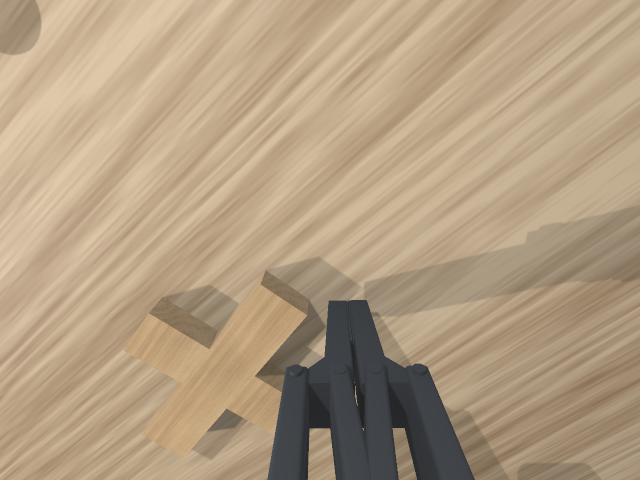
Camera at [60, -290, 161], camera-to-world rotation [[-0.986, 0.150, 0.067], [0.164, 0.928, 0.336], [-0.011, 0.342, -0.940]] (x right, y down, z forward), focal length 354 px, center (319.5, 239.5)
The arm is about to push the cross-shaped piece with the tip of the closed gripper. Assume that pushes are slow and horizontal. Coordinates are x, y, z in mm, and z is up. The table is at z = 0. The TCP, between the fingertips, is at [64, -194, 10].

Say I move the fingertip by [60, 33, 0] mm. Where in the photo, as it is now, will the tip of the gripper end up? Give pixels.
[244, 387]

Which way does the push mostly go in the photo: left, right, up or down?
left

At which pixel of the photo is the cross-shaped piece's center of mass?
[222, 369]

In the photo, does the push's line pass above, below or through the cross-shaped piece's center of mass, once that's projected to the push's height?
Below it

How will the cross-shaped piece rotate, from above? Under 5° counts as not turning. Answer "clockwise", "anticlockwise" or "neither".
clockwise
